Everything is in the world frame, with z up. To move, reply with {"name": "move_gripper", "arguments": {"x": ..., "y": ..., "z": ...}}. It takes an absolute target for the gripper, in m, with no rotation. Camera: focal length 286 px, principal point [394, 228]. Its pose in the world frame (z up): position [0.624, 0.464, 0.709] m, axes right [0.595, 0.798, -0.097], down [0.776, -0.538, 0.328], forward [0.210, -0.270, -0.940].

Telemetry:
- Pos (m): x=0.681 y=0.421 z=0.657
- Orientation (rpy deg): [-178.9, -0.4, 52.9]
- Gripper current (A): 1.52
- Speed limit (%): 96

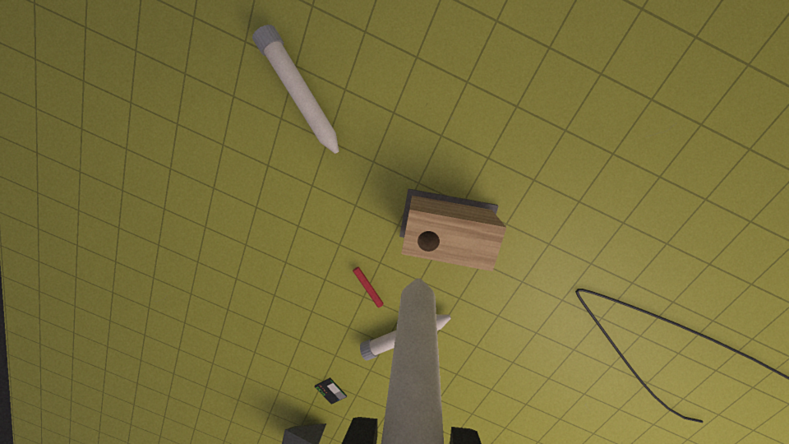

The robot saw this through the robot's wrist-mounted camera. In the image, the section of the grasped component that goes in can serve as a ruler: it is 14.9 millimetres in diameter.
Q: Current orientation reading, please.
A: [-178.9, -0.4, 52.9]
